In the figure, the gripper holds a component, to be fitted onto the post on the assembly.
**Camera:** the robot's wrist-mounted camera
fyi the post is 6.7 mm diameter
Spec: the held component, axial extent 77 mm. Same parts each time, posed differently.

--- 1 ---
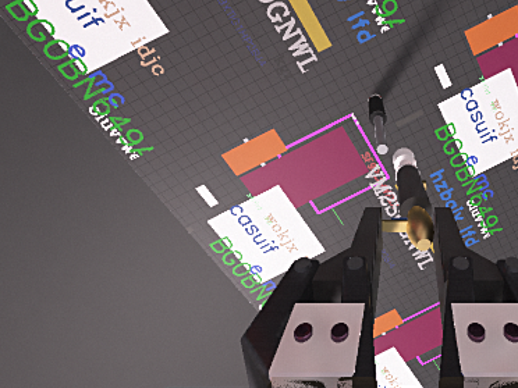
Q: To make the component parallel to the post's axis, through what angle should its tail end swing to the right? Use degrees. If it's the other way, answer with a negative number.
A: 1
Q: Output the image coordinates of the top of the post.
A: x=382, y=149

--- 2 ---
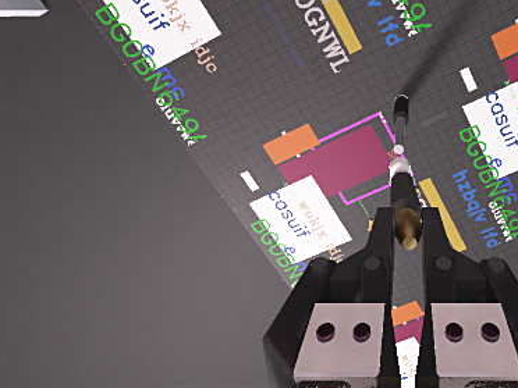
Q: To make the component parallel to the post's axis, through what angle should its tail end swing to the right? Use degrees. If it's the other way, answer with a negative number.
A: -4
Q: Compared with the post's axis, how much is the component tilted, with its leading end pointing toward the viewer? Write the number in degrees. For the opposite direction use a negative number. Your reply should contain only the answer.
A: -6
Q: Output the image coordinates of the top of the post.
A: x=398, y=149
